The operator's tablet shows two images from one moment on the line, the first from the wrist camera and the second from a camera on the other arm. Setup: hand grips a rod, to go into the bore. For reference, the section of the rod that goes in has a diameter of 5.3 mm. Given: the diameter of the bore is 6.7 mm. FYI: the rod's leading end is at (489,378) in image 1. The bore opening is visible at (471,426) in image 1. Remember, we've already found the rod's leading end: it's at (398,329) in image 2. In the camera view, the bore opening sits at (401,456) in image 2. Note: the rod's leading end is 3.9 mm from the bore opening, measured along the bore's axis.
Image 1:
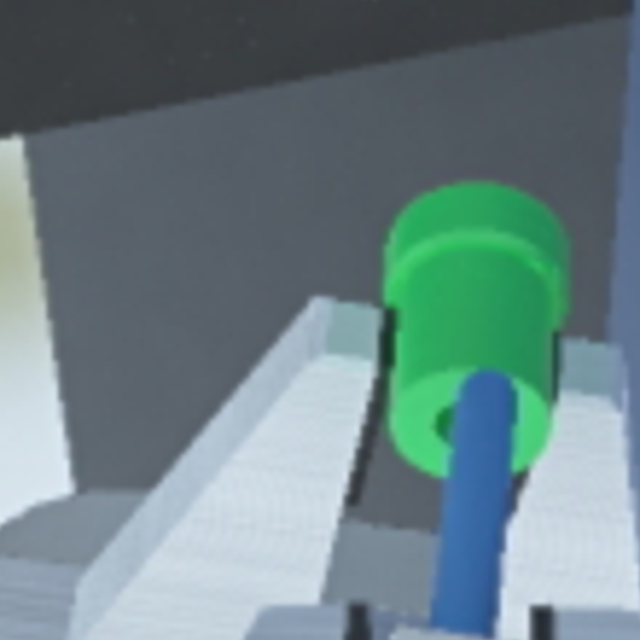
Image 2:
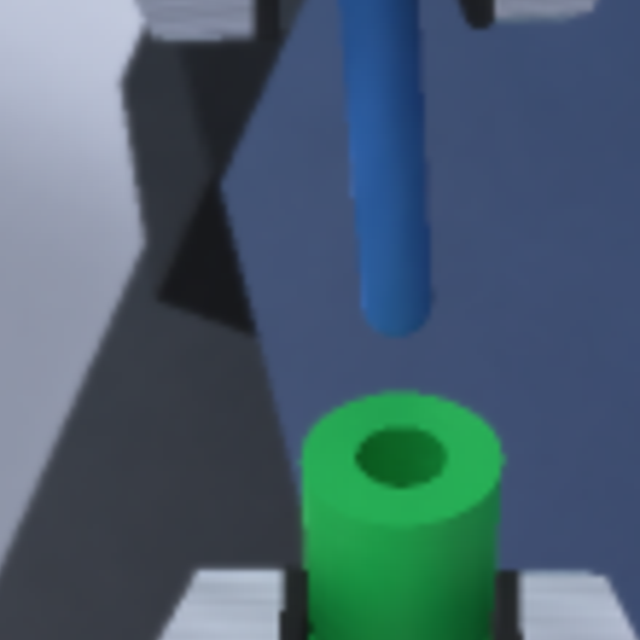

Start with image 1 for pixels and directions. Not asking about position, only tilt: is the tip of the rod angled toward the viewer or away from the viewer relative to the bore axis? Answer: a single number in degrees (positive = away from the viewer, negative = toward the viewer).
0

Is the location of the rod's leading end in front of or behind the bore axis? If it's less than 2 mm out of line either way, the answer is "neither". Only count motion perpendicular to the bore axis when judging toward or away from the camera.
In front

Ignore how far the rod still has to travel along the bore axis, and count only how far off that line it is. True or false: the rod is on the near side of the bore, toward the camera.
True
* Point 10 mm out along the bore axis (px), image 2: (402,347)

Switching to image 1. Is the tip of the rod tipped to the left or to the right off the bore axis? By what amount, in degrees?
Right, 3°

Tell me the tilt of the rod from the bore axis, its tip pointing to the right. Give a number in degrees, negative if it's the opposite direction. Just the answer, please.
3
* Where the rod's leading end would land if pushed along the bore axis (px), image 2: (398,369)
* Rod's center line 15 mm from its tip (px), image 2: (388,158)
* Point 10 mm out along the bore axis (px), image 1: (467,510)
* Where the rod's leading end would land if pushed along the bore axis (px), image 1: (490,346)
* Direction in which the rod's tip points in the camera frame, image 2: [0.04, 0.71, 0.70]

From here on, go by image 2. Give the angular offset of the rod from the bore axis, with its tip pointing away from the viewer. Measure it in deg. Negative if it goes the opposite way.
0

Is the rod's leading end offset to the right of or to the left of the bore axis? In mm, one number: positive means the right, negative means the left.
-0.3
